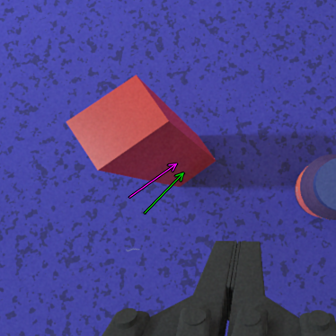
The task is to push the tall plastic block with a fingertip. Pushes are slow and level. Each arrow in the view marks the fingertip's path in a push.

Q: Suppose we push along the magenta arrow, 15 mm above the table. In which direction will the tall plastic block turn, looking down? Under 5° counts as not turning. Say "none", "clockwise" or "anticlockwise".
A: none
